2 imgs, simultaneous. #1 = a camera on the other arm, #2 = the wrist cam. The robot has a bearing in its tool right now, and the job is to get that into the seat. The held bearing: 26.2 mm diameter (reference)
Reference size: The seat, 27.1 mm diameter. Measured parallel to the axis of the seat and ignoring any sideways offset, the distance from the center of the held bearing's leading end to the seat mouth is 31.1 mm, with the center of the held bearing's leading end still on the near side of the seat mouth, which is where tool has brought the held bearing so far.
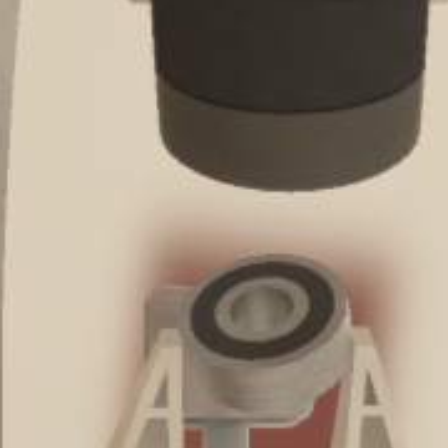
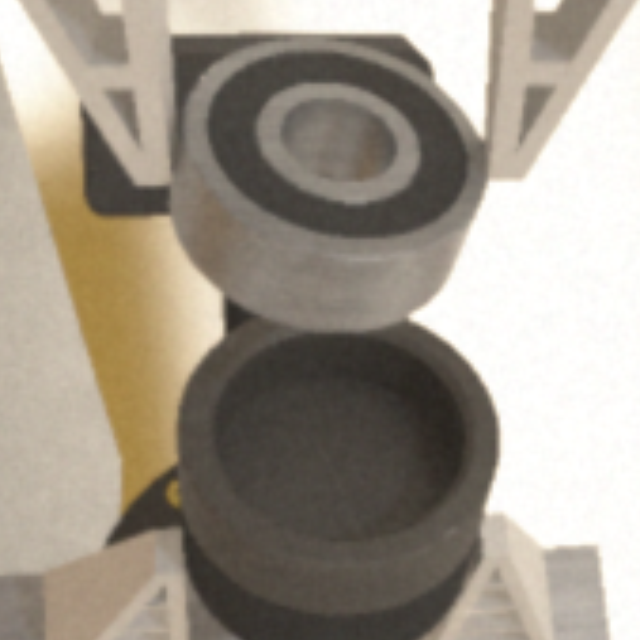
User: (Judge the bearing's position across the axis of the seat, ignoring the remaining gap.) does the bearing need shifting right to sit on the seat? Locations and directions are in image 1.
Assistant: yes

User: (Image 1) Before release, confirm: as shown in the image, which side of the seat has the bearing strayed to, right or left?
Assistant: Left

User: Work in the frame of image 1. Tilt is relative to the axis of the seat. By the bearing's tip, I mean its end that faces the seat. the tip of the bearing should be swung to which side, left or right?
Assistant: right

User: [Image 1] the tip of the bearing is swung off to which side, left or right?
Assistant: left

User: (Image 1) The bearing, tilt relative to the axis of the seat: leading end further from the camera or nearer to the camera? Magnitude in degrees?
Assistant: 2° nearer
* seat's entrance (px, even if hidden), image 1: (289, 124)
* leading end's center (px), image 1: (261, 308)
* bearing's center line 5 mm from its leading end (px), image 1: (266, 331)
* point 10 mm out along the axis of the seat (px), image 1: (289, 188)
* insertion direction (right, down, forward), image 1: [0.00, -0.89, -0.46]
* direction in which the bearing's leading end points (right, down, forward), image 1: [-0.13, -0.86, -0.49]
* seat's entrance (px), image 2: (340, 423)
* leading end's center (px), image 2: (316, 214)
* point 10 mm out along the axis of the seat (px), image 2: (347, 365)
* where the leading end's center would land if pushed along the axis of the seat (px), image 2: (300, 420)
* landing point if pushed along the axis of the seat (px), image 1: (257, 126)
